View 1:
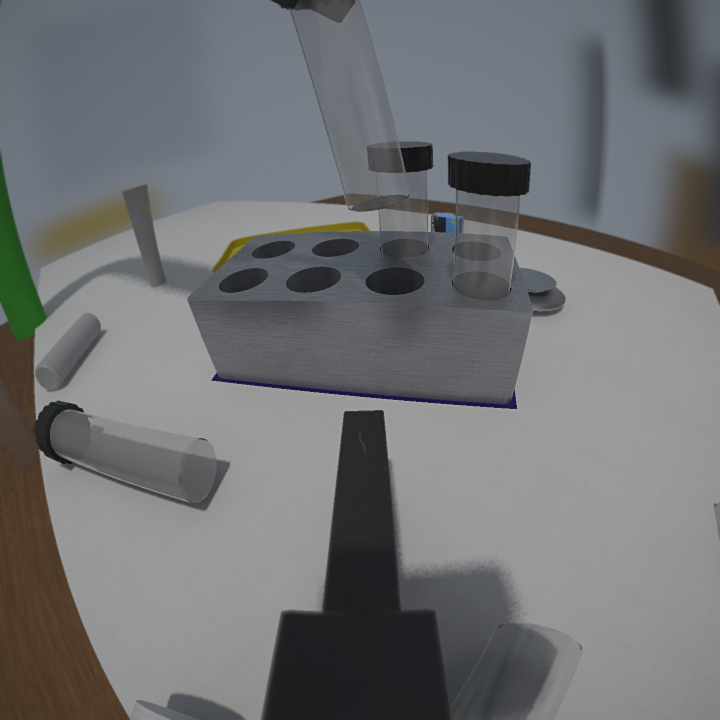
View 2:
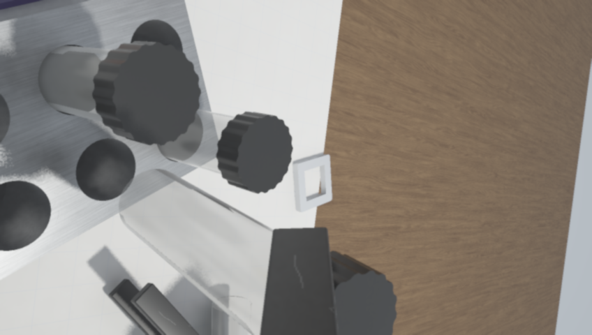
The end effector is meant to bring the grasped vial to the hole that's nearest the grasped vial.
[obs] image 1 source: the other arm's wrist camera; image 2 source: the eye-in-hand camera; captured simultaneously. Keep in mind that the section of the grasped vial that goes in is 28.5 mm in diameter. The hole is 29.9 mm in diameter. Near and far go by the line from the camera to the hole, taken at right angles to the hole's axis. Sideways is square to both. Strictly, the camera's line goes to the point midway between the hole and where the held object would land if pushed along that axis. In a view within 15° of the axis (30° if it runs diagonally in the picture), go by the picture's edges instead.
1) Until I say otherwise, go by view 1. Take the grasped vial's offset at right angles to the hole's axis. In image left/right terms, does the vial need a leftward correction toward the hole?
No
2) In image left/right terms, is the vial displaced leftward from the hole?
Yes
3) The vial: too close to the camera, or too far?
Too close
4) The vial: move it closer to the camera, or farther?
Farther
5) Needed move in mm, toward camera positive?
-3 mm
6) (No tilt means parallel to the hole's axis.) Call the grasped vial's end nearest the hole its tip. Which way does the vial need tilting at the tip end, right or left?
Left
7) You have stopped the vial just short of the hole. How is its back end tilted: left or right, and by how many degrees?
Left, 9.0°
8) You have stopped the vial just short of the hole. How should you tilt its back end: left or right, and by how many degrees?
Right, 9.0°
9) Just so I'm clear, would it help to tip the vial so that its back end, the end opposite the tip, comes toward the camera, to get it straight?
Yes
